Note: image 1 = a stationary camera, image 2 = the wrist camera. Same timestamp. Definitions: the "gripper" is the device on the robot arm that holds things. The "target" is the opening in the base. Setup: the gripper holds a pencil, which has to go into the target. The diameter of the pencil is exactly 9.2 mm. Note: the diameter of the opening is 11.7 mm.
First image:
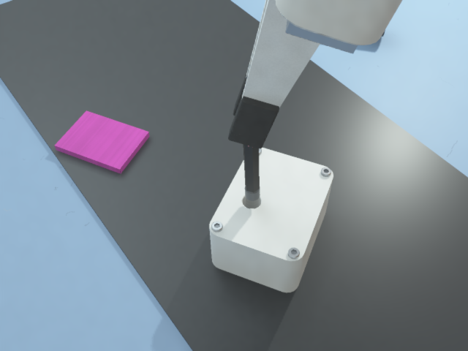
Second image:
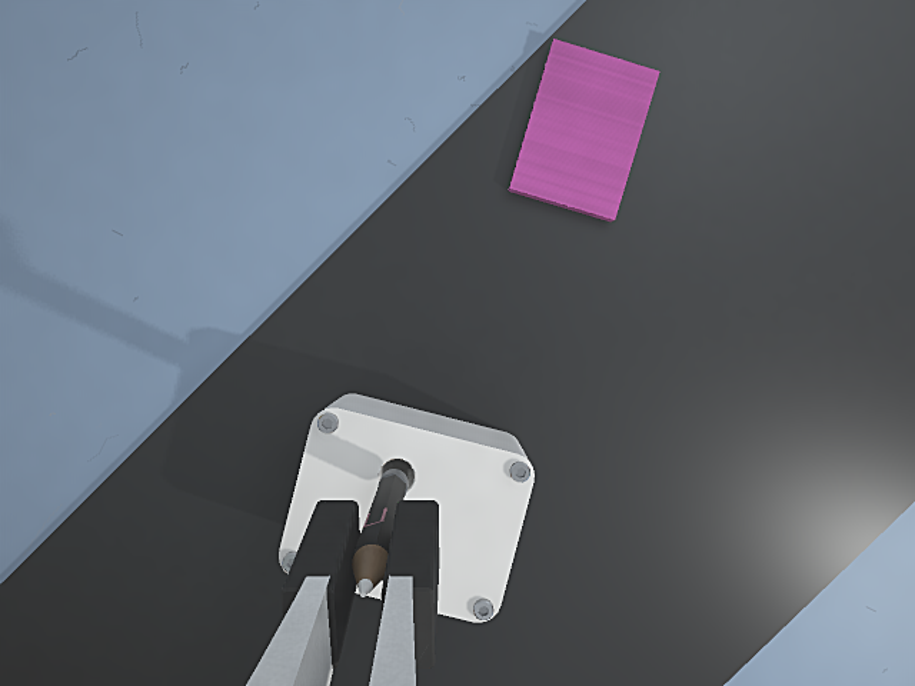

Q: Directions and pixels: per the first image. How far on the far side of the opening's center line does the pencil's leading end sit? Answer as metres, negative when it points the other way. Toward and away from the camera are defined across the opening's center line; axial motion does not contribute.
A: 0.000
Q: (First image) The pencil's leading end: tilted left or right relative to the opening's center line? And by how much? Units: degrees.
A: 2.3 deg right
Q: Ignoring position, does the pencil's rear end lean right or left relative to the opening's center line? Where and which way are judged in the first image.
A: left
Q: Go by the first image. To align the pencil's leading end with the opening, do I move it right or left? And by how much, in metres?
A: 0.000 m
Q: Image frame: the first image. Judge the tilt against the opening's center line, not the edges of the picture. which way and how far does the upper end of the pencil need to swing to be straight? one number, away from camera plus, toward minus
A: -1.8°
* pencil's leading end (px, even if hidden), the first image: (252, 196)
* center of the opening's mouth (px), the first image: (251, 200)
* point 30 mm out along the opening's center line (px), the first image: (252, 169)
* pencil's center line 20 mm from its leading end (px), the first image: (251, 174)
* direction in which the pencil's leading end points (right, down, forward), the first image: [0.04, 0.67, 0.74]
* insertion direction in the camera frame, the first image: [0.00, 0.65, 0.76]
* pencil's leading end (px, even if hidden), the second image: (394, 482)
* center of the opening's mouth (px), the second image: (396, 476)
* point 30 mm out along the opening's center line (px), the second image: (387, 504)
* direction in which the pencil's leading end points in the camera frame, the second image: [-0.04, 0.00, 1.00]
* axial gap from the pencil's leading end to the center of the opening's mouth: 0.005 m
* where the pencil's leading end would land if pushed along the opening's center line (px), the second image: (395, 477)
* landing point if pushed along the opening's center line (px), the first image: (252, 201)
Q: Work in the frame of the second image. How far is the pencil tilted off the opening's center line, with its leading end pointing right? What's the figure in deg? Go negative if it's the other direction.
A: -0.7
